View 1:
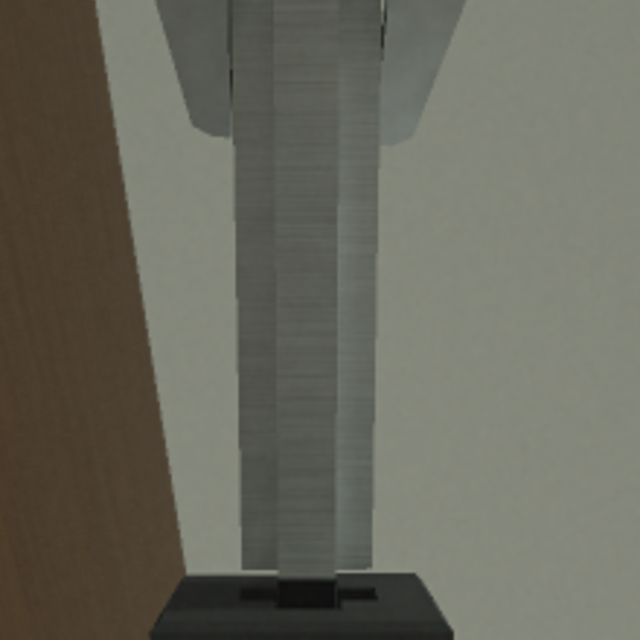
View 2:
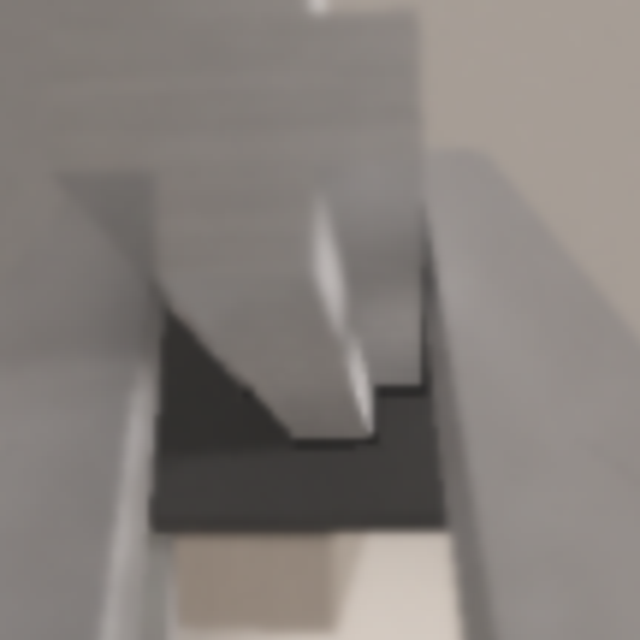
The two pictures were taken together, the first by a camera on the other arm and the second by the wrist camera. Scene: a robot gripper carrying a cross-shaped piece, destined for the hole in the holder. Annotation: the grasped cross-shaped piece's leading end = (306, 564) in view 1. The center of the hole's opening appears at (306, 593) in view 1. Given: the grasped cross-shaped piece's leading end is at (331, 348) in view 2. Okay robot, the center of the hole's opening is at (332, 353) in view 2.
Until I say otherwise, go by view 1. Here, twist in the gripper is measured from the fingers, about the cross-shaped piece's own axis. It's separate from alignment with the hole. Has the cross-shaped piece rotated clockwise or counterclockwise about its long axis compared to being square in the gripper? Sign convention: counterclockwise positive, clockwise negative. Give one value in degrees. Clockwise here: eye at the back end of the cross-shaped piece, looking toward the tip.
0

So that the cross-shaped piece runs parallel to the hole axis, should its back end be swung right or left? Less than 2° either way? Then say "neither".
neither
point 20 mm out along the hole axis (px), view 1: (306, 397)
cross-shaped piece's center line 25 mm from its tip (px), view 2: (314, 304)
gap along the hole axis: 3.0 mm
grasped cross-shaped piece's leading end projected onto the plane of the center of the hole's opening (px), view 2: (332, 353)
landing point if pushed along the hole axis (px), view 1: (306, 593)
